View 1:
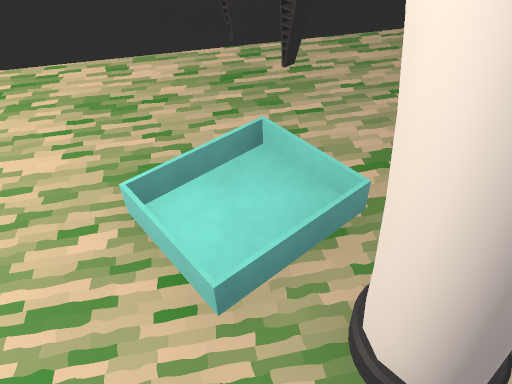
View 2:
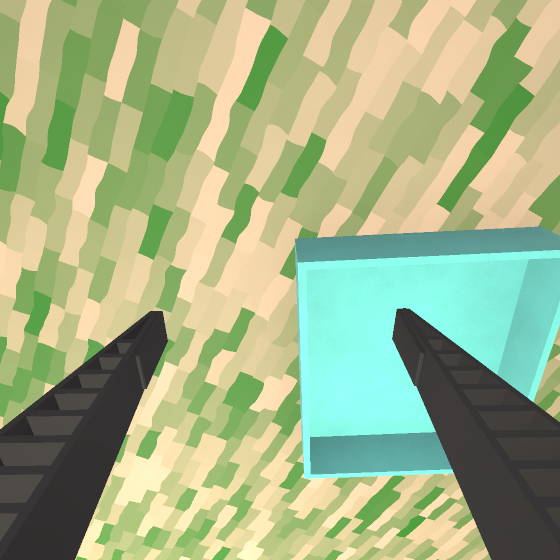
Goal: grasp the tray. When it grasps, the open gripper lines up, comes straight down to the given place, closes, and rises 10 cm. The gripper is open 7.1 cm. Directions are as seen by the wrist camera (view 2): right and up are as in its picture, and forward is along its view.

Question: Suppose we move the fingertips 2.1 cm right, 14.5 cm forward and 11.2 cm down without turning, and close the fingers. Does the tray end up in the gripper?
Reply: No

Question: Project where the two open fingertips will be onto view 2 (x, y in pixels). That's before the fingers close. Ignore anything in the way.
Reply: [259, 459] and [360, 458]

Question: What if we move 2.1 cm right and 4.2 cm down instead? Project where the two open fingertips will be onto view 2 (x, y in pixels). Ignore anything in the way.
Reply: [231, 463] and [460, 460]

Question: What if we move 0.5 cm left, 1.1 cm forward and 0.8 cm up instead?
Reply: [160, 297] and [368, 295]
